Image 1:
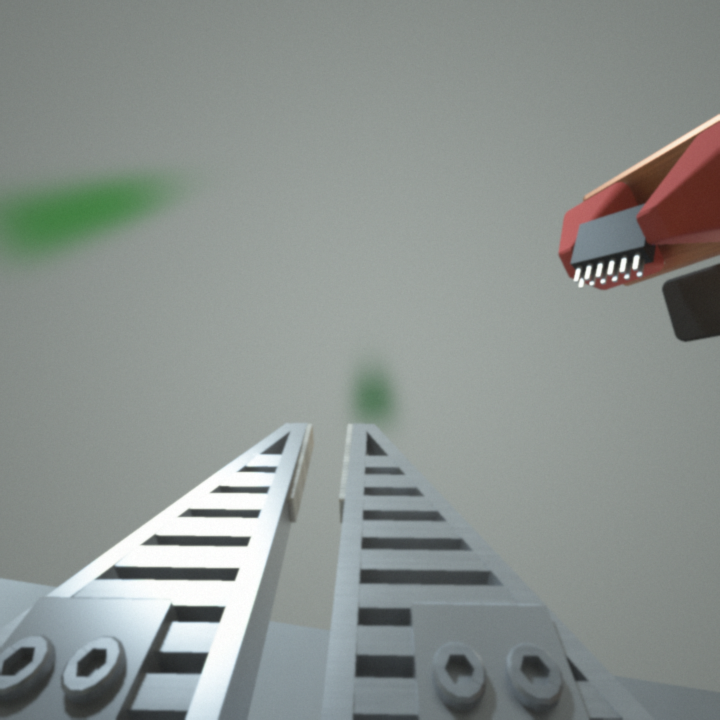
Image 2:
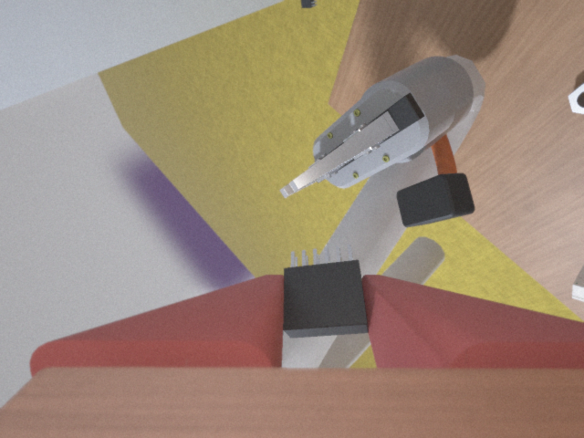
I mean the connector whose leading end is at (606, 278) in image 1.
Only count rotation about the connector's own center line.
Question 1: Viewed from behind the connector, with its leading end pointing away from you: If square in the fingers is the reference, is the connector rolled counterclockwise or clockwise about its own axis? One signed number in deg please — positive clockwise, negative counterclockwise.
-14
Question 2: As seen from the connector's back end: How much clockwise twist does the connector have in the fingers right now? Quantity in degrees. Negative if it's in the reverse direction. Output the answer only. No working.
-14
